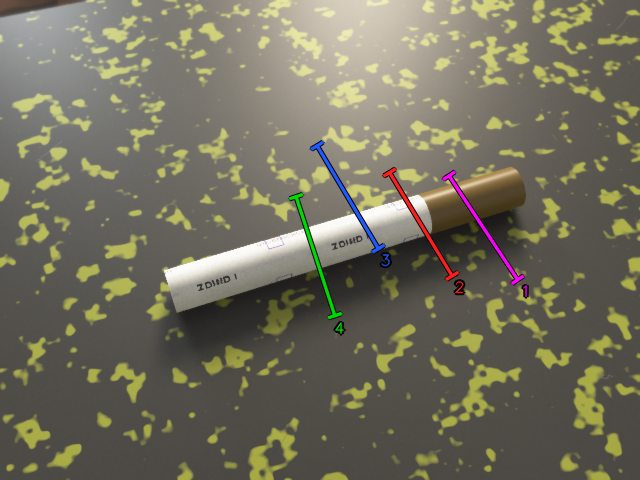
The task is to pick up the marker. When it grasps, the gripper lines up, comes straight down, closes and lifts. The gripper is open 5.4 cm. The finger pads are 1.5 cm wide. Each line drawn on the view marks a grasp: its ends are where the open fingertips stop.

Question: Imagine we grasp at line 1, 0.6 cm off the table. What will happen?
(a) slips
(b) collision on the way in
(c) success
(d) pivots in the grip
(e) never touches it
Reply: c
